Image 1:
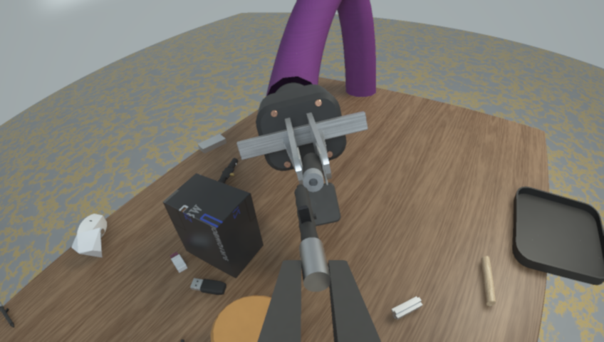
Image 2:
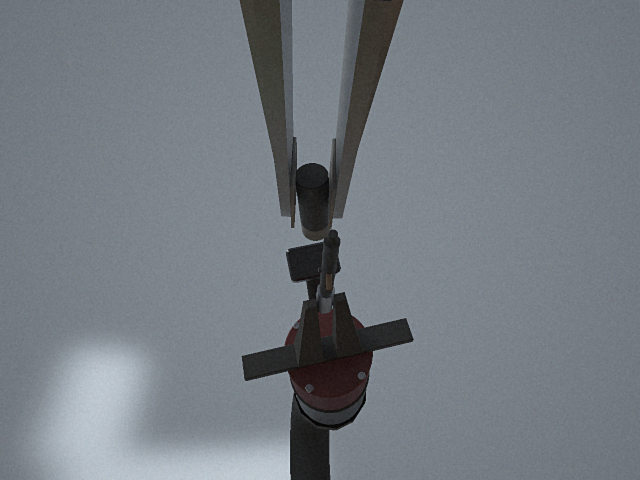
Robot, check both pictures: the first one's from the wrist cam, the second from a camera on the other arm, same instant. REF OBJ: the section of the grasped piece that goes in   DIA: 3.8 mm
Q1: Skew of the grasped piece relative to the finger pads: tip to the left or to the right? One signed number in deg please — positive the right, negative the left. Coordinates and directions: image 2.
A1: 5
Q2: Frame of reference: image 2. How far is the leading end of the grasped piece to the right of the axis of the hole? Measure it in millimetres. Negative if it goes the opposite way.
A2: 6
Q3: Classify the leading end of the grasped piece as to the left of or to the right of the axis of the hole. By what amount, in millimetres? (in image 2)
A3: right, 6 mm
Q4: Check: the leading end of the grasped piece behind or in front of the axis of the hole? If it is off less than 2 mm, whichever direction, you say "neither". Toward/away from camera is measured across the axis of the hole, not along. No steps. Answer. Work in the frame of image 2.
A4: neither
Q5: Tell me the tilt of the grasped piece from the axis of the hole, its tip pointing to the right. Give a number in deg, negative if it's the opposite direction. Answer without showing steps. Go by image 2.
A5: 5
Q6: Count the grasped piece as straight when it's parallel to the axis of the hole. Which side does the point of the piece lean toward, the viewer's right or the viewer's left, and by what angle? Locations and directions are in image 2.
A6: The viewer's right, 5°
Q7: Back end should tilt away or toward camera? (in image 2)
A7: away
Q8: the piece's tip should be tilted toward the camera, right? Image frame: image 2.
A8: yes
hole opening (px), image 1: (313, 182)
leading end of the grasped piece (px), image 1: (300, 187)
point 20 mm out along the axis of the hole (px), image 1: (314, 202)
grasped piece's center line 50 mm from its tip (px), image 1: (312, 252)
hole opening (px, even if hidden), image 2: (315, 228)
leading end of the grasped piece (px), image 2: (333, 233)
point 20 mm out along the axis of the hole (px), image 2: (318, 256)
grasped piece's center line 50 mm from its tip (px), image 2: (325, 292)
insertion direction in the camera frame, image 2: [-0.03, -0.53, -0.85]
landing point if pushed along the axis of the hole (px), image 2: (333, 226)
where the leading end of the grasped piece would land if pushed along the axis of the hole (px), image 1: (300, 183)
